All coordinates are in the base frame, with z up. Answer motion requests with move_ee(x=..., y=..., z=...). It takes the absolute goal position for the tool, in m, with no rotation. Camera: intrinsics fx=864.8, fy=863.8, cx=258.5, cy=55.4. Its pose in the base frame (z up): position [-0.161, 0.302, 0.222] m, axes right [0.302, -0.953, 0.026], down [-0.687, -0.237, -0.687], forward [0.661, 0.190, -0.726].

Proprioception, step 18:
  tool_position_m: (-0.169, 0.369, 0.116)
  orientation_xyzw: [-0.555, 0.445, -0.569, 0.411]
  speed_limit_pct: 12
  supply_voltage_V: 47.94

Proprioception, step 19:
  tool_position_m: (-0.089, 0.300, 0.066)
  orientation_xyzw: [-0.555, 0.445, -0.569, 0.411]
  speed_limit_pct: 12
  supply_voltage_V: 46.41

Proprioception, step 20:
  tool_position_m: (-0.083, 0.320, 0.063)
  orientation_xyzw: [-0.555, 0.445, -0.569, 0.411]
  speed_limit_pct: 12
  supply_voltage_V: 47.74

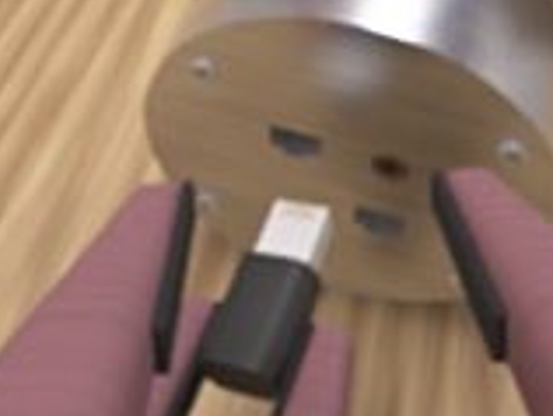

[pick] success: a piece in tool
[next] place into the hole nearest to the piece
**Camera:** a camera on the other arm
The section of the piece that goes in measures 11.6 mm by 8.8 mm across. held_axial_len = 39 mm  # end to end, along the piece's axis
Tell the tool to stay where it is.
move_ee(x=-0.083, y=0.320, z=0.063)
